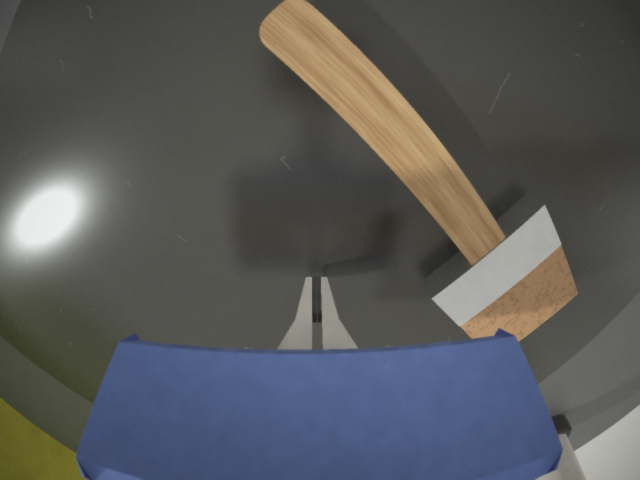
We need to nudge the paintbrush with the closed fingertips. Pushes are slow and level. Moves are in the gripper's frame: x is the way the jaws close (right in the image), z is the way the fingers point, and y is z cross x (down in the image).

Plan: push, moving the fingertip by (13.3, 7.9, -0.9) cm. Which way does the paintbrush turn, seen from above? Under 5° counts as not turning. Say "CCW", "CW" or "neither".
neither

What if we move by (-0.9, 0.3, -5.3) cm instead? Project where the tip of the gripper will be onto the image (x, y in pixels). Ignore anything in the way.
(287, 406)

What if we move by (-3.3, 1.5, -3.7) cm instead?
(229, 379)
